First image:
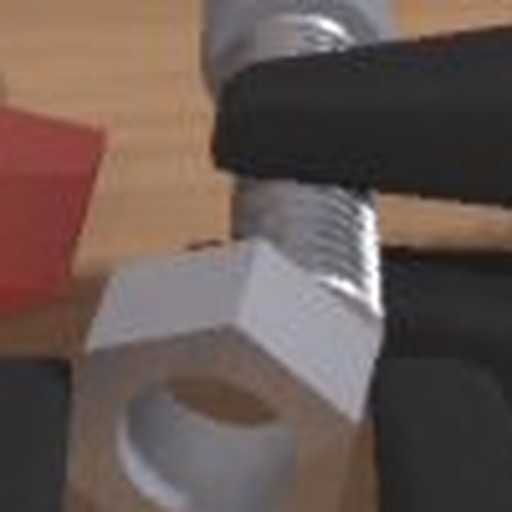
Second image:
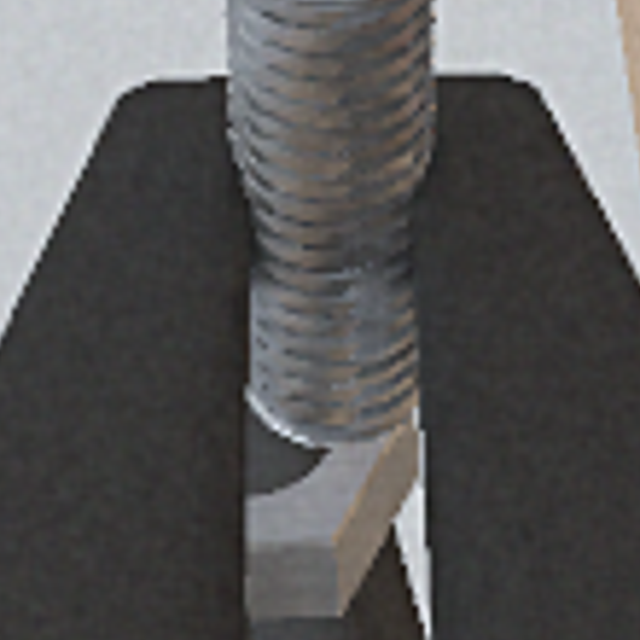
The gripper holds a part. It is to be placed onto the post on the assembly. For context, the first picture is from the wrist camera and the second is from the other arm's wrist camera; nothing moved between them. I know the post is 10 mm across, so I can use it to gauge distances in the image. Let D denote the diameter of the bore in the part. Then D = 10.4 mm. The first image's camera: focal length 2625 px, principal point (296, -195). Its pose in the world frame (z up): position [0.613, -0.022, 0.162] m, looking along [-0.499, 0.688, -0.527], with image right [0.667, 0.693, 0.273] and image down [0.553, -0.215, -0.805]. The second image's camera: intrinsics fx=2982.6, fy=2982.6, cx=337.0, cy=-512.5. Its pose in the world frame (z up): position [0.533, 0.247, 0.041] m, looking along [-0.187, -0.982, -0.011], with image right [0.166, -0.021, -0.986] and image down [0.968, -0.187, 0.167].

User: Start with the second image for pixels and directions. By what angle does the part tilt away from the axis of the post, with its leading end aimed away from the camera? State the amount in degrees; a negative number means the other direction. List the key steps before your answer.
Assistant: Leading end at (247, 408)
10 mm back along its center line: (259, 495)
If it were straight, that would be at (252, 524)
The difference has a component of 27.0 px away from the camera
At about 14.72 px/mm, that's 27.0 / 14.72 = 1.8 mm
Its rear end leans asin(1.8 / 10) = 10° that way, so its leading end points toward the camera
Answer: -10
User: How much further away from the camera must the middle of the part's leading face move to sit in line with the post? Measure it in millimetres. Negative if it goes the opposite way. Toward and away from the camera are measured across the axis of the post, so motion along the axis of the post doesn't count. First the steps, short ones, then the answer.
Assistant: The second image: leading end at (247, 408), post at (335, 374)
The first image: leading end at (235, 356), post at (306, 338)
Let g be the gap along the axis, d the offset away from the second image's camera, and s the offset to the right in the second image
s ≈ -4.7 mm
In the second image it looks 1.7 mm out along the axis: 0.64 g - 0.77 d - 0.02 s = 1.7
In the first image it looks -4.3 mm across the axis (right is positive): -0.97 d - 0.24 s = -4.3
Solving: g = 9.2 mm, d = 5.6 mm
Answer: -5.6
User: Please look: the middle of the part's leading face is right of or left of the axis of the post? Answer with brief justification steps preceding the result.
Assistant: Leading end at (247, 408), post at (335, 374)
Gap along the axis ≈ 9.2 mm
Pushed straight on, it lands at (243, 293)
Its miss has a component of 90.5 px left
Scale that way ≈ 19.07 px/mm
Offset = 90.5 / 19.07 = 4.7 mm
Answer: left
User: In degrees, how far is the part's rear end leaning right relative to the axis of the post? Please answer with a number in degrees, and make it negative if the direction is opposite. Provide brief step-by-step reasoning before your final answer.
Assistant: Leading end at (247, 408)
10 mm back along its center line: (259, 495)
If it were straight, that would be at (252, 524)
The difference has a component of 7.2 px right
At about 17.55 px/mm, that's 7.2 / 17.55 = 0.4 mm
Its rear end leans asin(0.4 / 10) = 2° that way, so its leading end points left
Answer: 2
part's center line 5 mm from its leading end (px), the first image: (218, 410)
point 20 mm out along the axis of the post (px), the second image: (339, 614)
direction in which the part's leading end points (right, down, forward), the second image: [-0.04, -0.71, -0.70]
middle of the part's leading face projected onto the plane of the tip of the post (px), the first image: (235, 264)
